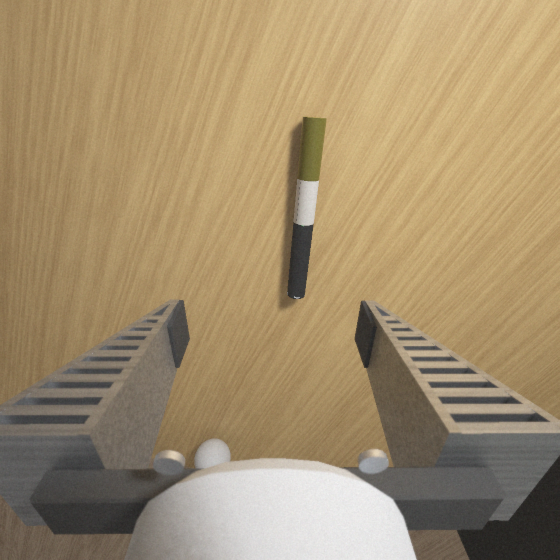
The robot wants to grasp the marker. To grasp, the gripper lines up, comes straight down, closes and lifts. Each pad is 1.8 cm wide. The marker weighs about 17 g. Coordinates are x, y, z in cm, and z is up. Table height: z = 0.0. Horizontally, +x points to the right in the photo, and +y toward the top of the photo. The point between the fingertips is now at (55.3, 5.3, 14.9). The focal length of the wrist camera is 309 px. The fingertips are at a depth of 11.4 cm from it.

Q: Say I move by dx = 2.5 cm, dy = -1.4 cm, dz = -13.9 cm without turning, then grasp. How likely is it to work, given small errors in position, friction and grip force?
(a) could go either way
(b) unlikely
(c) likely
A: a

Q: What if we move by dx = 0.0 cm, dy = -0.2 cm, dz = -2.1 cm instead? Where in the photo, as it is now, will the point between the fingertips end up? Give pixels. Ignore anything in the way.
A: (272, 294)

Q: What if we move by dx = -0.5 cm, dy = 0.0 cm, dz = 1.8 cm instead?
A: (255, 354)

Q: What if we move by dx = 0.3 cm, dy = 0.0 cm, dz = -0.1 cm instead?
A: (280, 318)

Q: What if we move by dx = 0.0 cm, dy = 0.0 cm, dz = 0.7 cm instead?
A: (272, 331)

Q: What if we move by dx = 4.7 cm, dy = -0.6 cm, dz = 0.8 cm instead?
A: (403, 346)

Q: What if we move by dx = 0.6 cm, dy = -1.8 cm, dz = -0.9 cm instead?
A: (288, 341)

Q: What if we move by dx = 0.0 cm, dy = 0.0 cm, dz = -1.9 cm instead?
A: (272, 292)

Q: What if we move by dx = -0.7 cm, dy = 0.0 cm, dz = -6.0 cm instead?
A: (259, 252)
